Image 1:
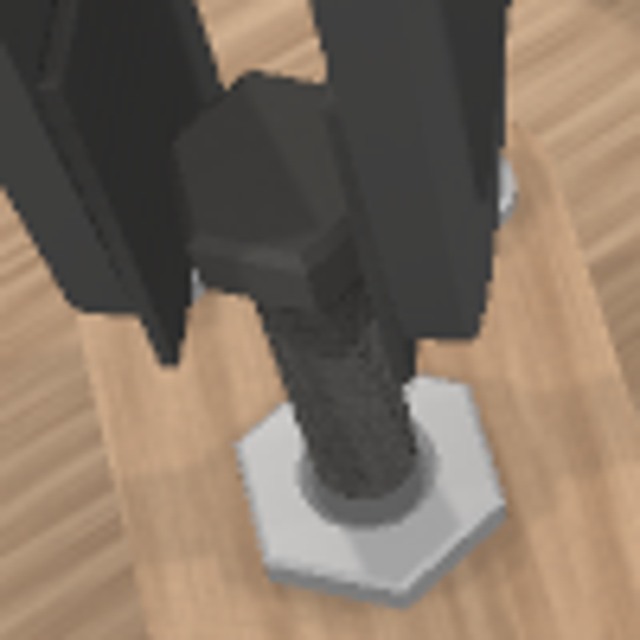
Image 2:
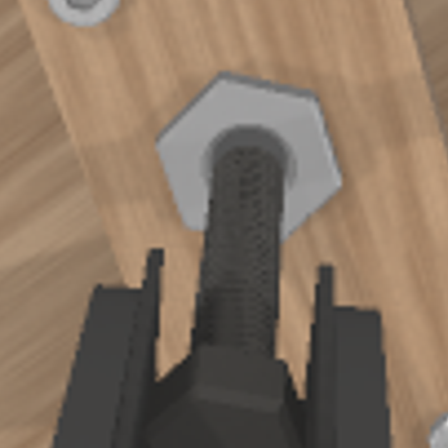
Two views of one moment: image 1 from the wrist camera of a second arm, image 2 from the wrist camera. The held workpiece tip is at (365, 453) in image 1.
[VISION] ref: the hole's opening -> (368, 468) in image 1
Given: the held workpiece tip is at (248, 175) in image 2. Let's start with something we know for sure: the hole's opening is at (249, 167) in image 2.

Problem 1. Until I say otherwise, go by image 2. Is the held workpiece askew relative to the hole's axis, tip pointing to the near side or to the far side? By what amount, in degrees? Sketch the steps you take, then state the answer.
If it were straight, the held workpiece would be seen about 24° from end-on
It's seen about 31° from end-on
Its back end leans 31 - 24 = 7° to the far side, so its tip points to the near side
Final answer: near side, 7°

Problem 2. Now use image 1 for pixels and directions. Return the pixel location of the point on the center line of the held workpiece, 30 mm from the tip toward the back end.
(287, 201)

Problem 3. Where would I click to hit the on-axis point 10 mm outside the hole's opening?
(348, 378)

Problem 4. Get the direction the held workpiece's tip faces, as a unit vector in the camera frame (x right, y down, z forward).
[-0.02, 0.38, 0.92]

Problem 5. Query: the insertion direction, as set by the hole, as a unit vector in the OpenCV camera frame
[-0.03, 0.48, 0.87]

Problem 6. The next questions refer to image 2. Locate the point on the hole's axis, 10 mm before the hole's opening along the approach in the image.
(244, 221)

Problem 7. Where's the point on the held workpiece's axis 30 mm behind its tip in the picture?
(227, 418)

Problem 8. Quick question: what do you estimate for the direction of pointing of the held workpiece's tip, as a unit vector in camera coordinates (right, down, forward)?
[0.03, -0.47, 0.88]

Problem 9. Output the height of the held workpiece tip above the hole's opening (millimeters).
1.7 mm

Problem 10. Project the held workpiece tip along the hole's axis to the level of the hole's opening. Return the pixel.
(249, 167)

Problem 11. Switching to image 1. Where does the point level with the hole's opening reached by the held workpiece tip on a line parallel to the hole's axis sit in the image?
(368, 468)
